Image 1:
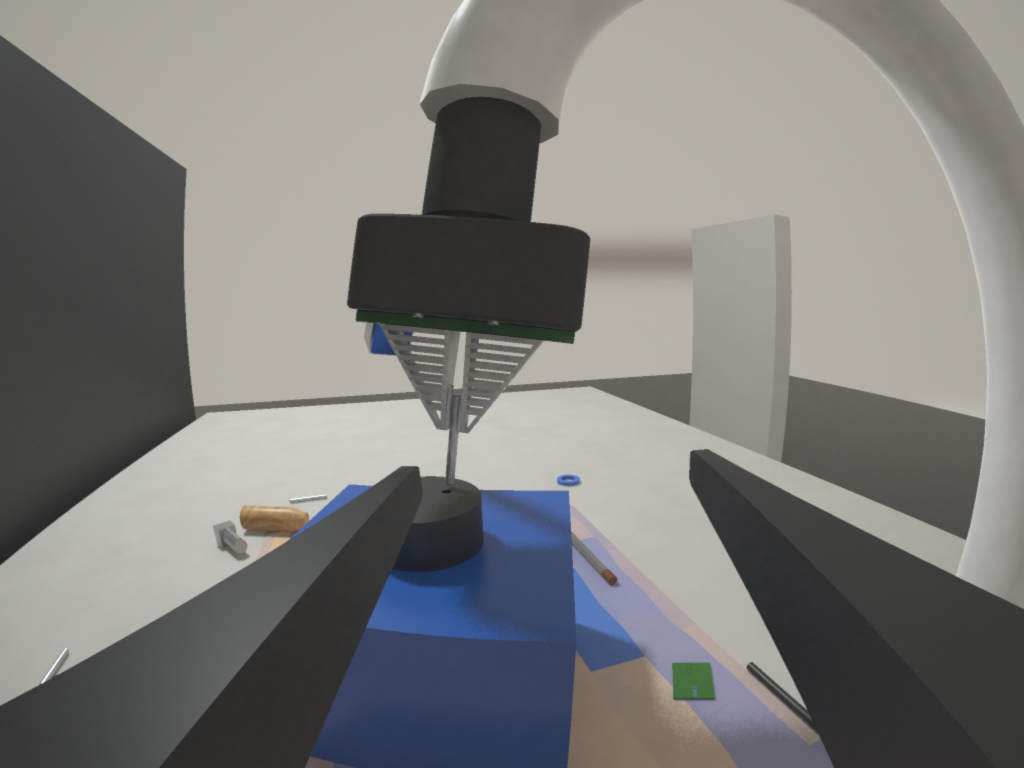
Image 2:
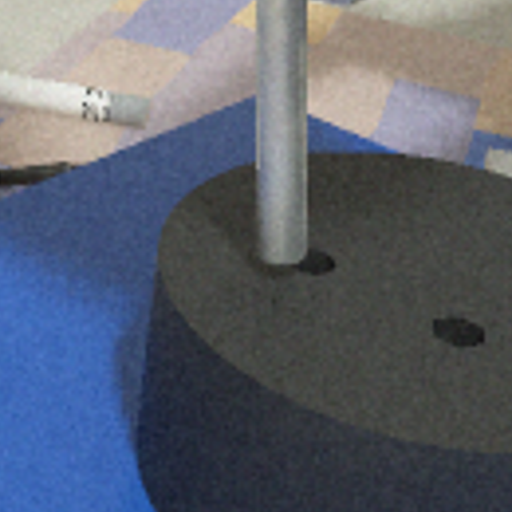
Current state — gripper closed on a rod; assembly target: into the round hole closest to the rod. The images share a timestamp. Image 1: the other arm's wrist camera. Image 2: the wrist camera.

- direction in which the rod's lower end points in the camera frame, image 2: [0.00, 0.91, 0.41]
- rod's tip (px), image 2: (282, 259)
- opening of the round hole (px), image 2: (311, 261)
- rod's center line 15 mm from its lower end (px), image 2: (281, 120)
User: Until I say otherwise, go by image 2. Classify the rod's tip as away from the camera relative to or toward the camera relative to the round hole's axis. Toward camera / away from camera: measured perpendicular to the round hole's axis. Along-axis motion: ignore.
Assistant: toward
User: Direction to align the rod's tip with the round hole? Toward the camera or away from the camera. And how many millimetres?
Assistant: away, 4 mm
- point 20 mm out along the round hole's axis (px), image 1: (444, 453)
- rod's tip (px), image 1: (449, 484)
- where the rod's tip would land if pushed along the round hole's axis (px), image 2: (279, 276)
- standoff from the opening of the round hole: 2 mm
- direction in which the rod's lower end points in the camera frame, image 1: [-0.11, 0.99, 0.09]
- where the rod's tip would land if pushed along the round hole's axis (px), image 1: (449, 488)
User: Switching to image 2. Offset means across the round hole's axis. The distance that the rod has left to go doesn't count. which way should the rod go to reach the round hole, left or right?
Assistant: right
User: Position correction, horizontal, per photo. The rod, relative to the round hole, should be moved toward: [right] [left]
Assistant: Right
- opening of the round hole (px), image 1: (446, 491)
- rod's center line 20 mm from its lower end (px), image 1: (452, 445)
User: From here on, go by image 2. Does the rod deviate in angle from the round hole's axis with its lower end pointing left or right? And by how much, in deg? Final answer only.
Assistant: right, 9°
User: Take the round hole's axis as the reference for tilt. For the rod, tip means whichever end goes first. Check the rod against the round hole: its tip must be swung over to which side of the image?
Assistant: Left
